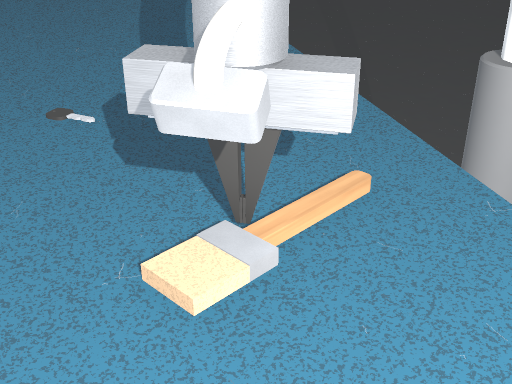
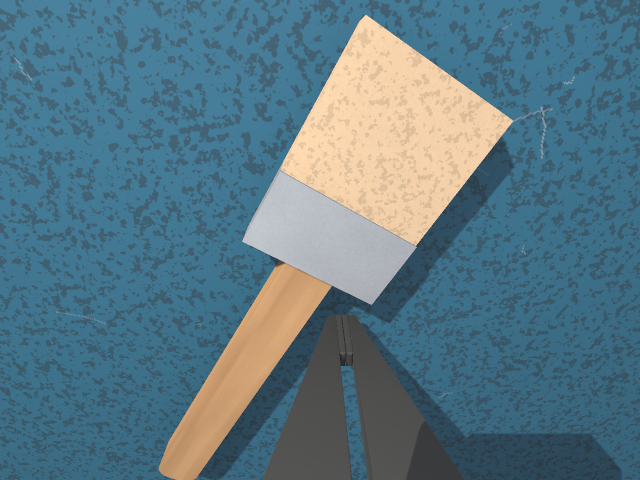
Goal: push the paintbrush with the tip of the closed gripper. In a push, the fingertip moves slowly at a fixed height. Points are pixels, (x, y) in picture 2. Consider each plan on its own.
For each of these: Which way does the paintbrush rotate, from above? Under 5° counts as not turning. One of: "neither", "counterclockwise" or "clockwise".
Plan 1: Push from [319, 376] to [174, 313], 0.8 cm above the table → clockwise
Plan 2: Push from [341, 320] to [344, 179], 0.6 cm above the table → counterclockwise
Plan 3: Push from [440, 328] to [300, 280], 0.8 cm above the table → neither
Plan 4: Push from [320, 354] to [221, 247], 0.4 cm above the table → clockwise
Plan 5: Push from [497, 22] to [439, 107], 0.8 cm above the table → neither
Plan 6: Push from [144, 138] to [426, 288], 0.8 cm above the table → clockwise
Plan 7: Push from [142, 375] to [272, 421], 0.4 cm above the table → counterclockwise
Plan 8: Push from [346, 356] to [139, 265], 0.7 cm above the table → clockwise
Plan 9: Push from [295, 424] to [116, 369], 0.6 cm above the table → clockwise
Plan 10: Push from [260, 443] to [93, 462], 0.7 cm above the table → clockwise
